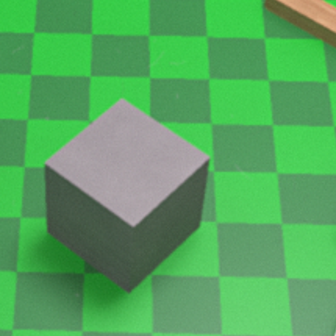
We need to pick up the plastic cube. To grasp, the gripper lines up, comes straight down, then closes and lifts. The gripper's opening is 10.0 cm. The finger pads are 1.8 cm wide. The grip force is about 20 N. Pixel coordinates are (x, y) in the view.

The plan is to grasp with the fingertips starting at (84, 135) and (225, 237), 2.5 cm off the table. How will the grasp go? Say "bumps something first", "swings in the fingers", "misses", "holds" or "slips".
holds
